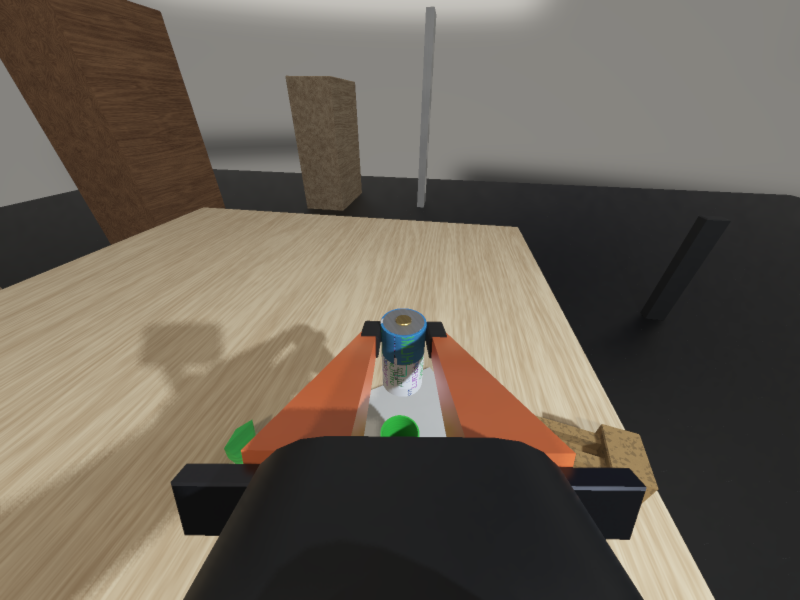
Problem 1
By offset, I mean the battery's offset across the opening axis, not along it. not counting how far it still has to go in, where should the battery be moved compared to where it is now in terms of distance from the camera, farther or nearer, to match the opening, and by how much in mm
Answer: nearer, 1.4 mm
